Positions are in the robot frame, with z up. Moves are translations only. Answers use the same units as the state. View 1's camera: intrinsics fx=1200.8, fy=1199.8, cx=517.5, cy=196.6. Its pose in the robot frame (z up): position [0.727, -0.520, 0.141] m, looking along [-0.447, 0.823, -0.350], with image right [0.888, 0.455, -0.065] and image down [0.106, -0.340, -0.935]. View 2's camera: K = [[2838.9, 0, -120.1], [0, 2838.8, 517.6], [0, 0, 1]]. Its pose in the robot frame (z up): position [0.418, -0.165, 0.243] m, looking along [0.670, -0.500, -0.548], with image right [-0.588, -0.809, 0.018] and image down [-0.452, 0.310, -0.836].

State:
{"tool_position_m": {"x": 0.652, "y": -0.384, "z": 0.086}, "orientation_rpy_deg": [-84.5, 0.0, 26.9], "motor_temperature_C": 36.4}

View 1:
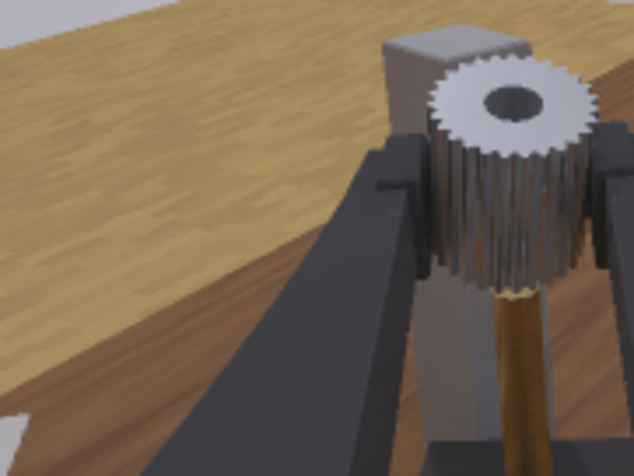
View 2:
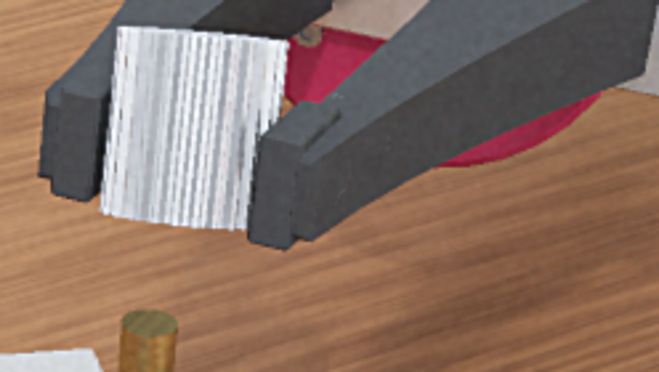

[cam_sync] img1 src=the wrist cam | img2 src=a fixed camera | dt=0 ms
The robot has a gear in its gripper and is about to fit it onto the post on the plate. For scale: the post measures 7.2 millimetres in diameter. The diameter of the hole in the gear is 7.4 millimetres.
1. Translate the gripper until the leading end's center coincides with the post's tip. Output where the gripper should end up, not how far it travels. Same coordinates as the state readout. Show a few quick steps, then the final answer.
Now at {"x": 0.652, "y": -0.384, "z": 0.086}
Move by {"x": -0.003, "y": 0.007, "z": -0.011}
x: 0.652 - 0.003 = 0.649
y: -0.384 + 0.007 = -0.377
z: 0.086 - 0.011 = 0.075
Answer: {"x": 0.649, "y": -0.377, "z": 0.075}
